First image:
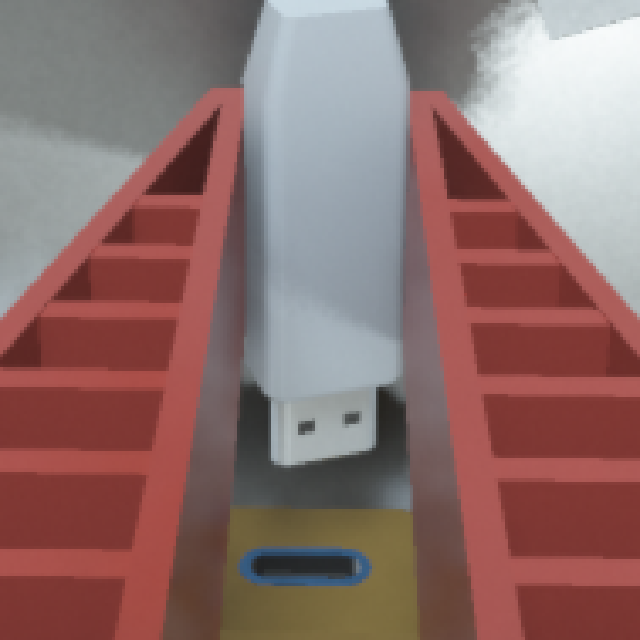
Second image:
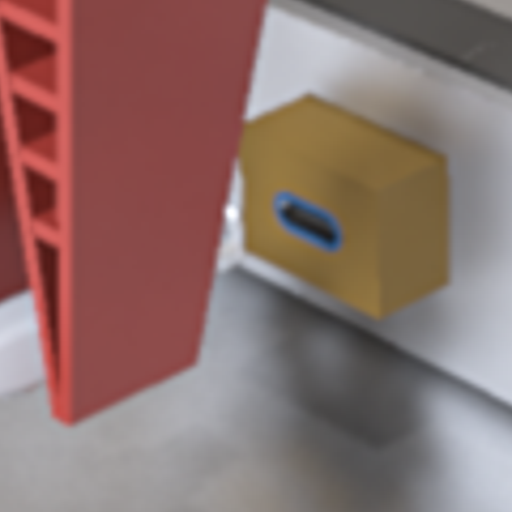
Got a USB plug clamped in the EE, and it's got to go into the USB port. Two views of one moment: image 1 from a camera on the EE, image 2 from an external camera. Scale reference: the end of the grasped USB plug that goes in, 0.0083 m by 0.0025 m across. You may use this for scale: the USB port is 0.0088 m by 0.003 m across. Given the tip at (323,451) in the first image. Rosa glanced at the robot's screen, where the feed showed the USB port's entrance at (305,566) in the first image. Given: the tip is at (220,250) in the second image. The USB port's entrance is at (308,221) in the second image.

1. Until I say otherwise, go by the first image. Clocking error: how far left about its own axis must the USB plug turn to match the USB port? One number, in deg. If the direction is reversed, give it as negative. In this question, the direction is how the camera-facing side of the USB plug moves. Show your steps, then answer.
Across its tip, its midline runs from (271,461) to (373,441)
Matched to the USB port, that would run from (269,450) to (376,452)
So it's rolled about 20° right
=> 20
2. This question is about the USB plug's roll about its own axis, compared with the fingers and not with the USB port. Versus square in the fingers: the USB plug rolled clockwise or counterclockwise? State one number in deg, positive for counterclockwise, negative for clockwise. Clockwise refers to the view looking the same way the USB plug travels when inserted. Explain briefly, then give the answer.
Across its tip, its midline runs from (271,461) to (373,441)
Square in the fingers, that would run from (269,450) to (376,452)
So it's rolled about 20° counterclockwise
=> 20
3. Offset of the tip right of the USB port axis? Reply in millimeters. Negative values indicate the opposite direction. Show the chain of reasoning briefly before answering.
Tip at (323,451), USB port at (305,566)
Gap along the axis ≈ 11.1 mm
Pushed straight in, it lands at (321,571)
Its miss has a component of 16.4 px right
Scale that way ≈ 12.73 px/mm
Offset = 16.4 / 12.73 = 1.3 mm
=> 1.3
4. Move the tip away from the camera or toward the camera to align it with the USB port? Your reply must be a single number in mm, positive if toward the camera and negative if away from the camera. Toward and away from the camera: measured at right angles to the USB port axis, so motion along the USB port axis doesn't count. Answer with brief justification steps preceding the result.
The first image: tip at (323,451), USB port at (305,566)
The second image: tip at (220,250), USB port at (308,221)
Let g be the gap along the axis, d the offset away from the first image's camera, and s the offset to the right in the first image
s ≈ 1.3 mm
In the first image it looks 8.4 mm out along the axis: 0.79 g + 0.61 d = 8.4
In the second image it looks -1.2 mm across the axis (down is positive): 0.81 d - 0.59 s = -1.2
Solving: g = 11.0 mm, d = -0.5 mm
=> -0.5
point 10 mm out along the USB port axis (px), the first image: (306,459)
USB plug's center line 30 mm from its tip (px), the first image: (326,89)
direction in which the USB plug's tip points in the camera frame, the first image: [0.00, 0.94, 0.35]
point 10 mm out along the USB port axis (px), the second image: (237,255)
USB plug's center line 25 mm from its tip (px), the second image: (33,338)
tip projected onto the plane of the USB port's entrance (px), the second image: (299,213)
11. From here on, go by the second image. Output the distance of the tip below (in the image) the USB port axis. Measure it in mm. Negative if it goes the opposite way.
-1.2
